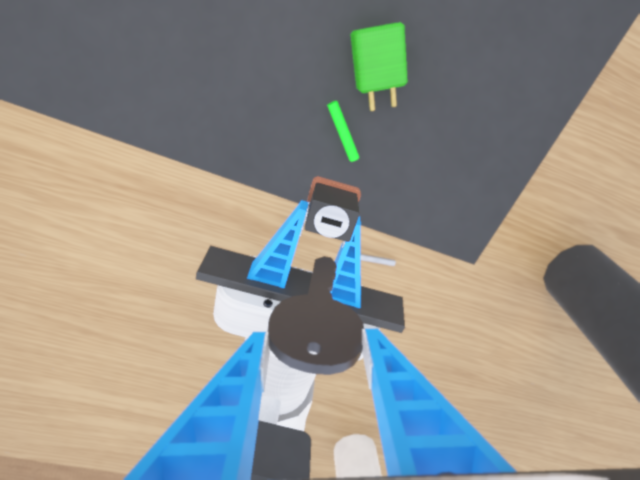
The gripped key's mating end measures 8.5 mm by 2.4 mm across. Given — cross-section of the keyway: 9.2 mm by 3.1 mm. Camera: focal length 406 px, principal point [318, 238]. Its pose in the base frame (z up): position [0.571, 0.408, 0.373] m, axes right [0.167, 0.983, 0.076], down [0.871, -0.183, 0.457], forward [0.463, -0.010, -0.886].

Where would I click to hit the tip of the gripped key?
[327, 259]
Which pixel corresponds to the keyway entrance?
[331, 222]
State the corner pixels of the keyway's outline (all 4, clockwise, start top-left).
[322, 215], [343, 221], [340, 228], [320, 222]
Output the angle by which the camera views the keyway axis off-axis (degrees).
23
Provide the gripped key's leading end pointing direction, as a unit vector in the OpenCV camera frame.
[0.10, -0.50, 0.86]
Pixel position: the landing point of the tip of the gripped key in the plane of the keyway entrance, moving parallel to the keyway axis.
[329, 226]
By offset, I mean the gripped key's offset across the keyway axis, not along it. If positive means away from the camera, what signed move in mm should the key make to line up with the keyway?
-2 mm
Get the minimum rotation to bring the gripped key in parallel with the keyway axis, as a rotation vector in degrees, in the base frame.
[-3, -4, -1]
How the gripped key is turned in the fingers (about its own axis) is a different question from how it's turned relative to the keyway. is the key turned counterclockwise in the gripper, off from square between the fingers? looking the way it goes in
no
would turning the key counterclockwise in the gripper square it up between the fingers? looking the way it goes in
yes
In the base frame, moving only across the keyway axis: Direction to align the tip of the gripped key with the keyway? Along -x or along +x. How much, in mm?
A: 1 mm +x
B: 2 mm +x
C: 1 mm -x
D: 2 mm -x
D
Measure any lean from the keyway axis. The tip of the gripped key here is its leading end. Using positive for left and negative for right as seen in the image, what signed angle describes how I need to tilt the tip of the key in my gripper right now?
3°
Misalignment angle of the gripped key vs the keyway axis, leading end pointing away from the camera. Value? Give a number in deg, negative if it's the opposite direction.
-5
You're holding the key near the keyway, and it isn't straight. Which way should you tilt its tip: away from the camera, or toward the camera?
away
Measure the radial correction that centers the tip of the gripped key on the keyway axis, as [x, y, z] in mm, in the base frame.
[-1.9, 1.3, 0.1]
